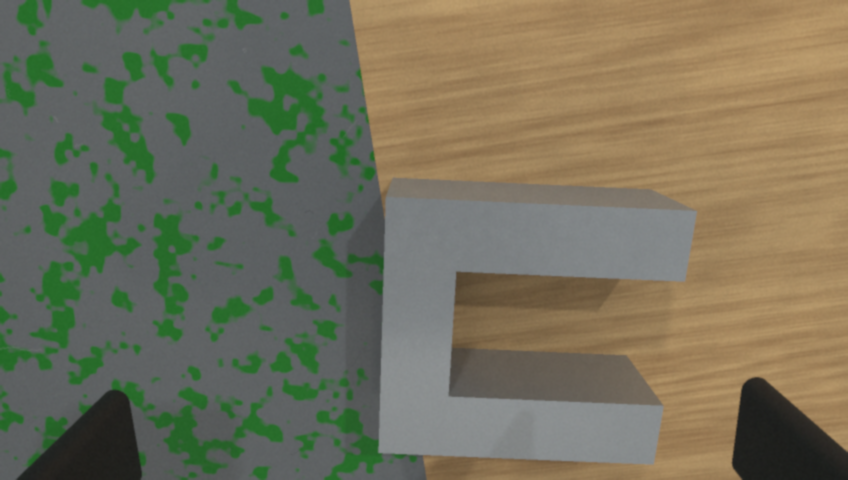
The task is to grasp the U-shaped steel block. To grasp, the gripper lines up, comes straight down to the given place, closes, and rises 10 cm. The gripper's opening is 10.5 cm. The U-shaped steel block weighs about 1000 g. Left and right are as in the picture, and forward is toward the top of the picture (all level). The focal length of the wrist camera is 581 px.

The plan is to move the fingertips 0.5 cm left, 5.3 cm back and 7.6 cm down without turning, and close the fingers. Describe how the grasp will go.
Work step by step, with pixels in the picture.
Open fingertips: (255, 441) and (575, 435)
Their height above the table: 1.7 cm
Way in: a finger hits the U-shaped steel block at (601, 444).
Answer: A finger hits the U-shaped steel block on the way in.

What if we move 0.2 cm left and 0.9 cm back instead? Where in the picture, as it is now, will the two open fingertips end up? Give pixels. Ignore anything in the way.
(135, 479) and (715, 468)

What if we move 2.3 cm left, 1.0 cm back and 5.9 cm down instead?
(161, 343) and (537, 335)

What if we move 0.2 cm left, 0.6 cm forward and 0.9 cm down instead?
(145, 380) and (700, 369)
